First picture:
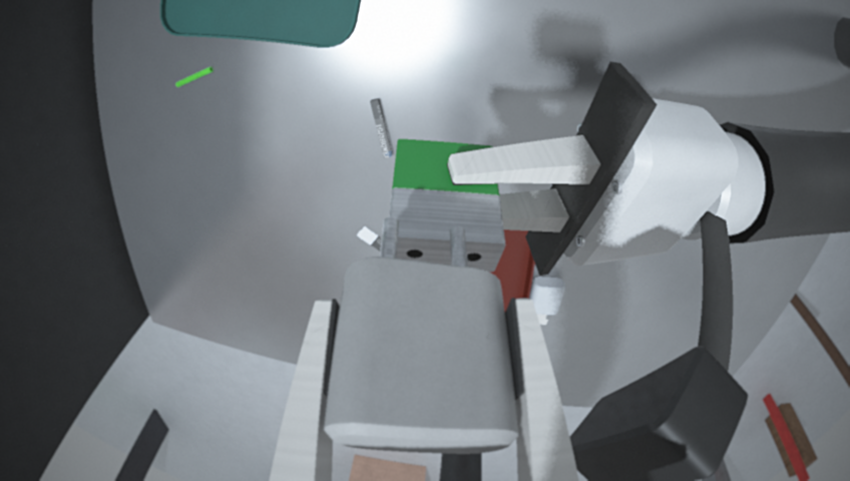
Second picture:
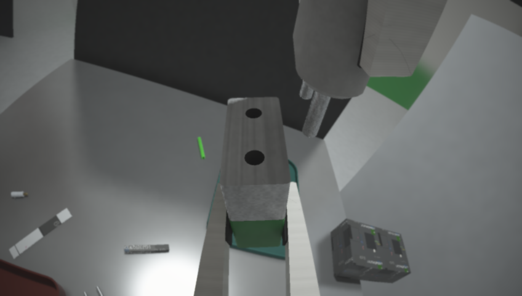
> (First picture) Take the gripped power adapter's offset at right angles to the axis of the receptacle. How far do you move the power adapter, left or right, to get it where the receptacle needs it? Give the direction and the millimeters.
6.0 mm right

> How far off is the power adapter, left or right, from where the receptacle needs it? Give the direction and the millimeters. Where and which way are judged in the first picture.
6.0 mm left

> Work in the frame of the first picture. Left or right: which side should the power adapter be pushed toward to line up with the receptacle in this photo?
right

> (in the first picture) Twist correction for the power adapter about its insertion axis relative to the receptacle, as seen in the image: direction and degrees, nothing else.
counterclockwise 7°

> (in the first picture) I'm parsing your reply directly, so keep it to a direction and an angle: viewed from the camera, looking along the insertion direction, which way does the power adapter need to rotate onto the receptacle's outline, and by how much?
counterclockwise 7°

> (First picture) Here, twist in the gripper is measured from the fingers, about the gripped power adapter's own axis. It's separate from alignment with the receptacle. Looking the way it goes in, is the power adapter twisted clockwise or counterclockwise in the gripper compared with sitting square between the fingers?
It's twisted clockwise in the gripper.

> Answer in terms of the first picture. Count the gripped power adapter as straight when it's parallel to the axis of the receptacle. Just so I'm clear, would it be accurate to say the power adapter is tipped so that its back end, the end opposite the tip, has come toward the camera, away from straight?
Yes

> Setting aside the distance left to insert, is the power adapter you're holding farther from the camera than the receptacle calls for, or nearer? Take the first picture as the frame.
Nearer

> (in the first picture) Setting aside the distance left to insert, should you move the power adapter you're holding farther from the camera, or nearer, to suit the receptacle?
Farther

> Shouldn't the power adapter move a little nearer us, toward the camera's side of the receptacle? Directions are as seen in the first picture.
No
